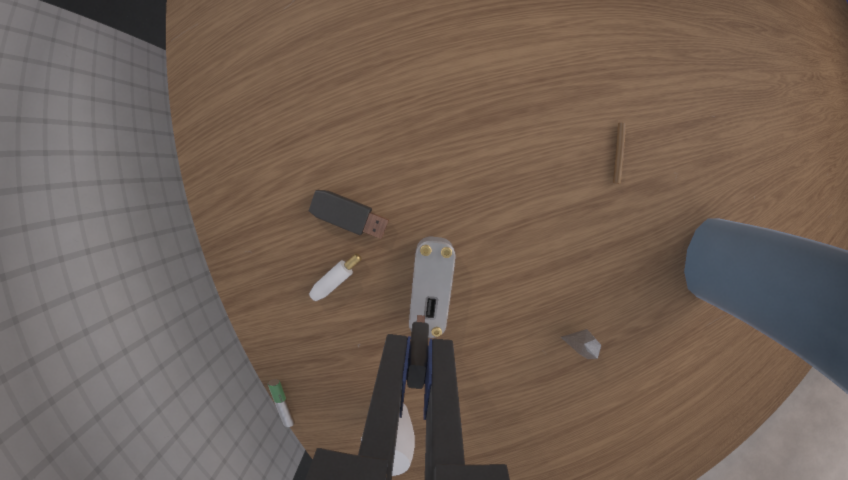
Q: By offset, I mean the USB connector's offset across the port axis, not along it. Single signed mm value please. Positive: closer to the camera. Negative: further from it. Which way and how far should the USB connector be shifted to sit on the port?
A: 7
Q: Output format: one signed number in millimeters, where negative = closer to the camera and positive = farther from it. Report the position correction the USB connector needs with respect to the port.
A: -7
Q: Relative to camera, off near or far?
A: Far
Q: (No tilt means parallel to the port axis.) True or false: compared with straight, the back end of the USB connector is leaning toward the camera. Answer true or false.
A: false
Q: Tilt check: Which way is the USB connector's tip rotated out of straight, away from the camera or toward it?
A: The tip is rotated 5° toward the camera.
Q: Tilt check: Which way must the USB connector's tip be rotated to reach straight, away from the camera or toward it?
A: The tip must be rotated 5° away from the camera.
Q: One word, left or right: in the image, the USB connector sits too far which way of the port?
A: left
